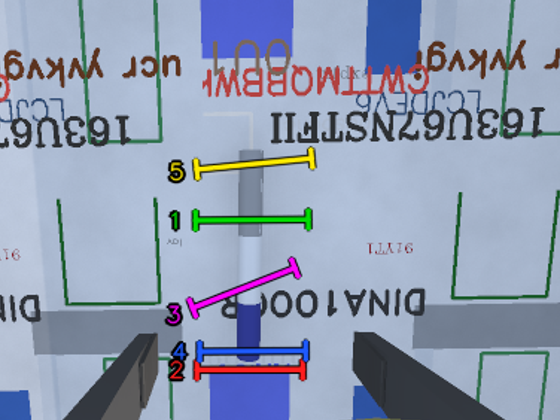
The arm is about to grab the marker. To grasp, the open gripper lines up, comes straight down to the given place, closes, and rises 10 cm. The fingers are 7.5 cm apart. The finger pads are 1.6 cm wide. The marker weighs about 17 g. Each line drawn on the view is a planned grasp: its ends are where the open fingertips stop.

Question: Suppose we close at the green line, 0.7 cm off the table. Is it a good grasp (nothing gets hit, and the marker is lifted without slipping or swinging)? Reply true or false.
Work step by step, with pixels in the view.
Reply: Open fingertips: (195, 220) and (308, 219)
Way in: clear.
The fingers overlap it by 0.9 cm from their tips.
Width at the pads: 1.5 cm
Once gripped, the pads press on it head-on.
Weight: about 17 g
Center of mass: (249, 258), 2.6 cm horizontally from the middle of where it's gripped
The pads can hold that.
Answer: true
